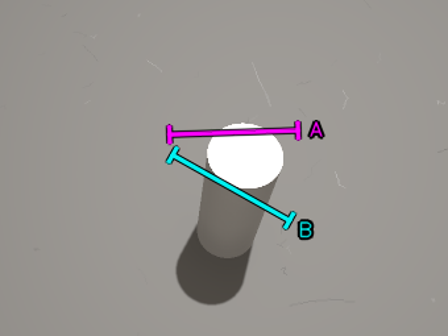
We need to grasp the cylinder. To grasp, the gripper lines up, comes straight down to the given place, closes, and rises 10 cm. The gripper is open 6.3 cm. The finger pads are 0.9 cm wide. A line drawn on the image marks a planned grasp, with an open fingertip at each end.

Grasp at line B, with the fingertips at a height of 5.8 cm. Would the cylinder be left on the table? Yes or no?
No
